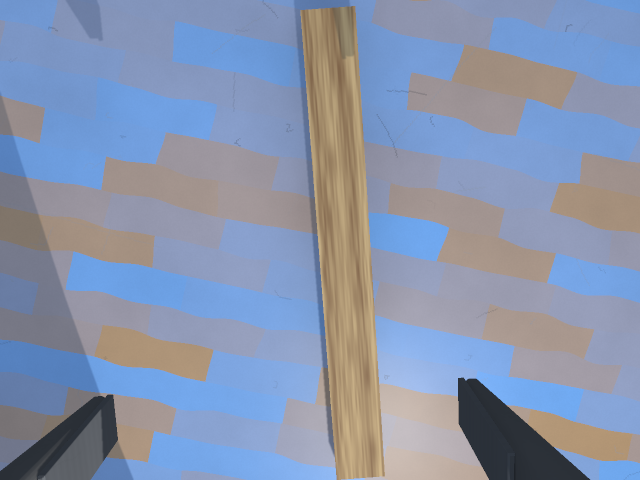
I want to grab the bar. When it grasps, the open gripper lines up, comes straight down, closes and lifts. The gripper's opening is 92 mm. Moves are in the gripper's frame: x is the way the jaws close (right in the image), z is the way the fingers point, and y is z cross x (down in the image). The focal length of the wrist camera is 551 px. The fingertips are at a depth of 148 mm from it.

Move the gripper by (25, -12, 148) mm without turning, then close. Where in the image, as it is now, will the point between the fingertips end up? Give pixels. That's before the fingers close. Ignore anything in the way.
(346, 259)

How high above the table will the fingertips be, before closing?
18 mm

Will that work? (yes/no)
yes

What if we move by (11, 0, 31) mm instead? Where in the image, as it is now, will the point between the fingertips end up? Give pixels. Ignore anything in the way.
(325, 364)

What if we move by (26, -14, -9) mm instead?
(386, 367)

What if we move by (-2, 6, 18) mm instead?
(284, 400)

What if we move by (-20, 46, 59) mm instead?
(250, 455)

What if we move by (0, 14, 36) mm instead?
(294, 399)

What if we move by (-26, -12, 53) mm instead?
(219, 315)

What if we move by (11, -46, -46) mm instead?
(323, 277)
